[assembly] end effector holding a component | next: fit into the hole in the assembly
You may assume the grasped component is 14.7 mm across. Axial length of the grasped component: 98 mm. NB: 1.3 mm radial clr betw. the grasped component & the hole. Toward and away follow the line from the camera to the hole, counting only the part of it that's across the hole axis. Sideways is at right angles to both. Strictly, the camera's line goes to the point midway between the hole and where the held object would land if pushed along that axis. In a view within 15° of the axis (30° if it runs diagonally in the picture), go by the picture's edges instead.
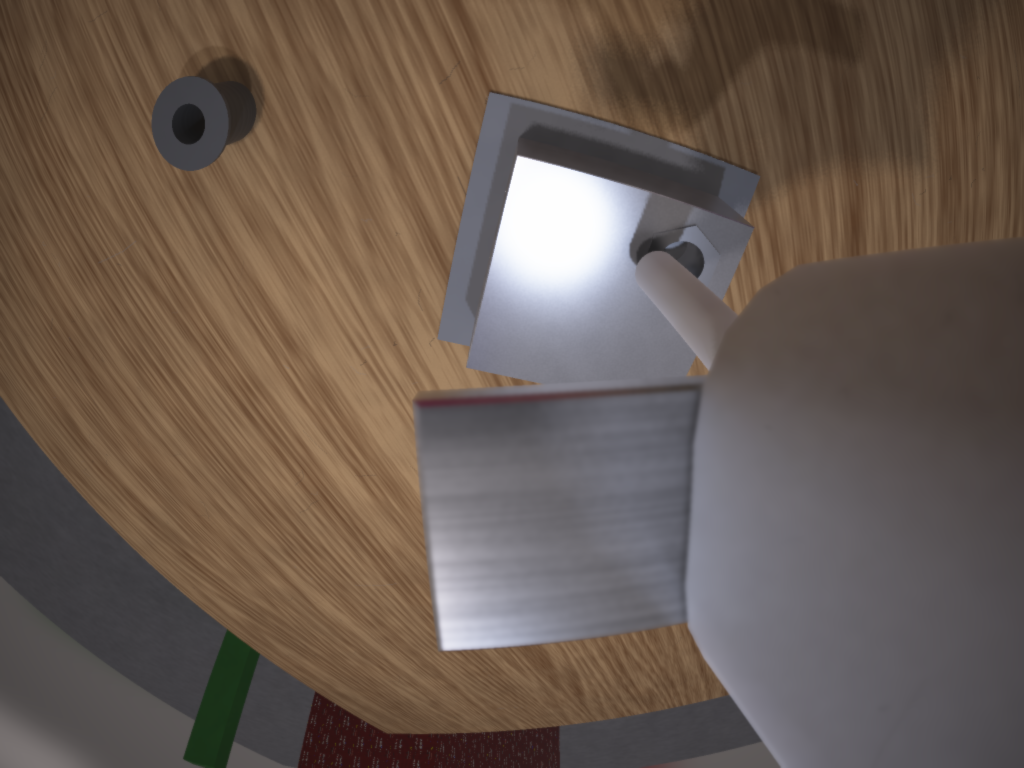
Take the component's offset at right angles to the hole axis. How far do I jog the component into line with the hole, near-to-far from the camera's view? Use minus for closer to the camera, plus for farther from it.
+7.3 mm
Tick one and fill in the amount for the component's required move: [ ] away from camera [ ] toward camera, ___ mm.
Away from camera, 7.3 mm
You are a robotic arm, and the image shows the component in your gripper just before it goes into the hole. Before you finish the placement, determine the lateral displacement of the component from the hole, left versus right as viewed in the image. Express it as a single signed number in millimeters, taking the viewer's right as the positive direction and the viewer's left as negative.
-8.6 mm
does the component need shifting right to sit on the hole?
yes
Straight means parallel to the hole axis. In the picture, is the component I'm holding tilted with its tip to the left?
Yes
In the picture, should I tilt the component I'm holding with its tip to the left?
No
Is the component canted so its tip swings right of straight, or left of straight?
Left
